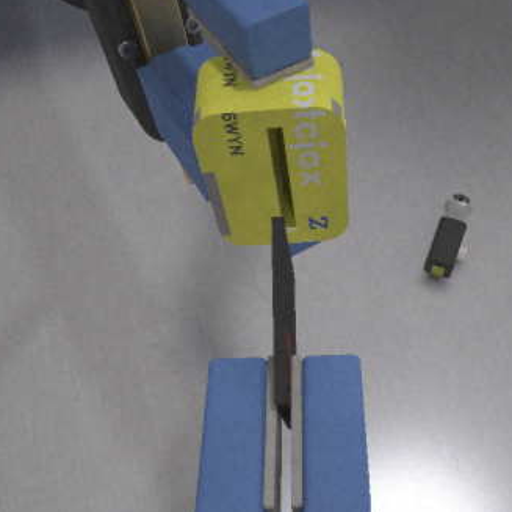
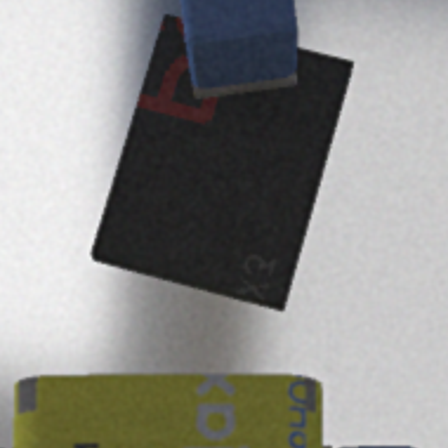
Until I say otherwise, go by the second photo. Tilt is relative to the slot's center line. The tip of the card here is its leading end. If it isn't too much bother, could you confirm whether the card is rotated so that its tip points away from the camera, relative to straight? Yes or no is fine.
Yes
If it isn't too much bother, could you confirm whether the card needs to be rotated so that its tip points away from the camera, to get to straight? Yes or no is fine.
No
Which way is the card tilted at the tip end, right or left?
Left
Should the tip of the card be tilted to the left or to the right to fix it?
The tip should be tilted to the right.
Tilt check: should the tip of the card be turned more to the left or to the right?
right
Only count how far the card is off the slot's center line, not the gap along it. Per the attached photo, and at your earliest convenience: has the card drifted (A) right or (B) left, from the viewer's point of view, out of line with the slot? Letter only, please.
A
